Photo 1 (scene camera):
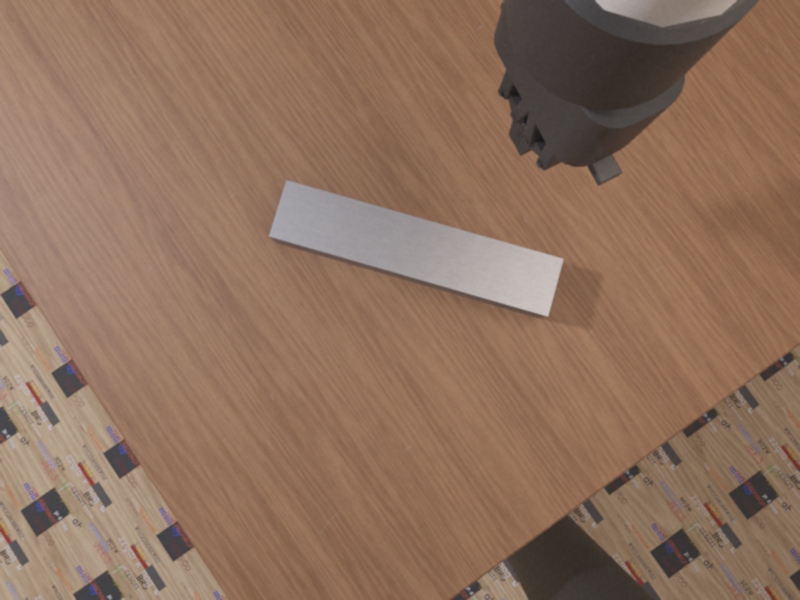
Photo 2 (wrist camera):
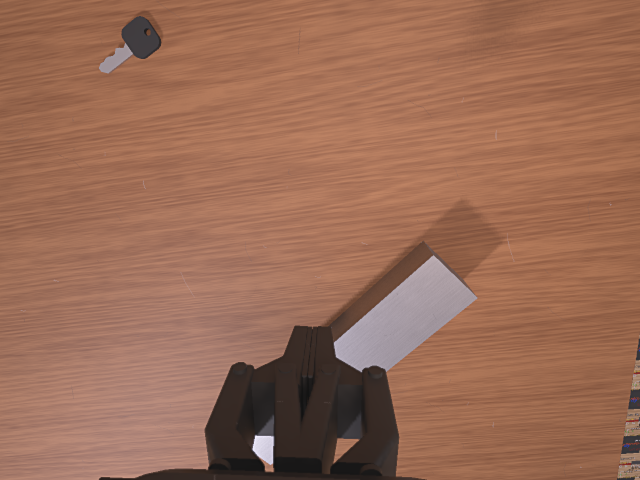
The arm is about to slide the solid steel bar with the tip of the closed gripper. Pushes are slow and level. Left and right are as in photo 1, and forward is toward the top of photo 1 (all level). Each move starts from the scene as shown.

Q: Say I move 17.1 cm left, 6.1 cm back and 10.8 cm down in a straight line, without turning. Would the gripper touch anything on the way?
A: Yes

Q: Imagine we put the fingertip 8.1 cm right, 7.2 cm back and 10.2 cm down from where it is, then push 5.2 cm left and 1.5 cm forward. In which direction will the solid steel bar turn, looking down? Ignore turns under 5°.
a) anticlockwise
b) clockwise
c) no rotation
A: c

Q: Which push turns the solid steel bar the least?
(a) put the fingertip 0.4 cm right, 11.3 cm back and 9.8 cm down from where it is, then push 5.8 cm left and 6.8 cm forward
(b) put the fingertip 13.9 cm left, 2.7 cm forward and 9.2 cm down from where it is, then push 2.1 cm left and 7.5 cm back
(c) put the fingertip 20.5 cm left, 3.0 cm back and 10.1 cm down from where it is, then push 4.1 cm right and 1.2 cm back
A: (c)

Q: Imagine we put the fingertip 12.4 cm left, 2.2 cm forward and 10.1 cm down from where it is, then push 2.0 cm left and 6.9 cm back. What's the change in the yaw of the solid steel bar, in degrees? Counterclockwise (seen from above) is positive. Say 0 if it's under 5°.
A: 27
